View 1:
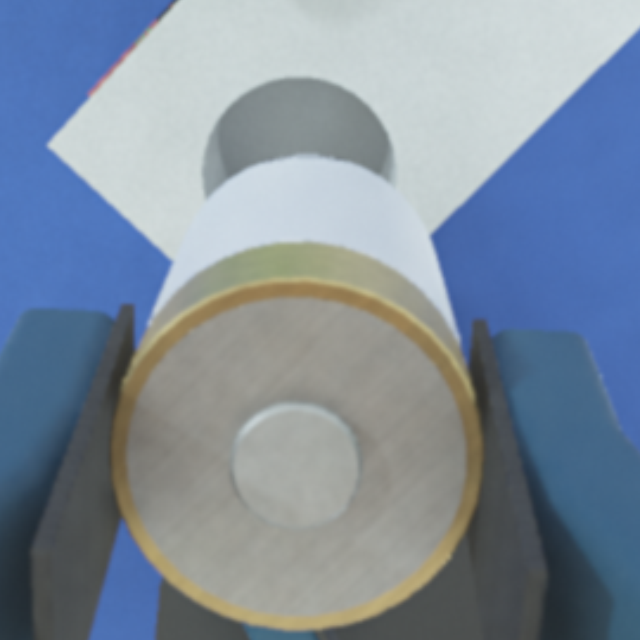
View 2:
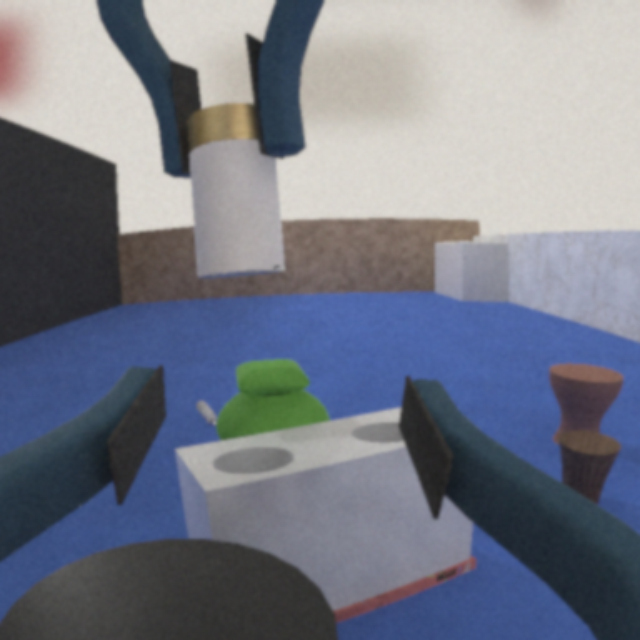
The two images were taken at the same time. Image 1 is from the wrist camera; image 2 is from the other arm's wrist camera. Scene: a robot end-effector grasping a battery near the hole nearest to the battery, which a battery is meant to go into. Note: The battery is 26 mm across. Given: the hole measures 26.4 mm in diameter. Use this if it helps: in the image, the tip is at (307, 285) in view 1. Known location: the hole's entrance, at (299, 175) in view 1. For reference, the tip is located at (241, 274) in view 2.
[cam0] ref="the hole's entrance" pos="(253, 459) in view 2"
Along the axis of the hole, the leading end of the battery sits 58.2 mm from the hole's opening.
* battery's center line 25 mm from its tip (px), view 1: (302, 357)
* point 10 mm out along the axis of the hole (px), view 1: (297, 189)
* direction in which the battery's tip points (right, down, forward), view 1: [0.01, -0.31, 0.95]
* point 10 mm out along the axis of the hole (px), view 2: (250, 429)
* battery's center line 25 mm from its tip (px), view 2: (235, 193)
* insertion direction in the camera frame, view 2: [0.08, 0.98, 0.21]
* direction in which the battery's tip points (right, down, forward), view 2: [0.08, 0.98, 0.21]
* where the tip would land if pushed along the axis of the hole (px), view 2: (258, 460)
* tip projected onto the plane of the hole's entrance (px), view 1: (313, 179)
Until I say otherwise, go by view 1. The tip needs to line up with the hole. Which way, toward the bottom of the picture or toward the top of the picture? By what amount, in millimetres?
0.6 mm up
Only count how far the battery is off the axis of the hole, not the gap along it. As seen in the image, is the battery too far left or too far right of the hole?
Too far right
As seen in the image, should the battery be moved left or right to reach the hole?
Left
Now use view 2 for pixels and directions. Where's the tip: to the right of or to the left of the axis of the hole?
right
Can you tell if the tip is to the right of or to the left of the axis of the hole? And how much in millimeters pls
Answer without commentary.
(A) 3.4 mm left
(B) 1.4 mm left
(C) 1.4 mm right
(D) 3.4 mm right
C
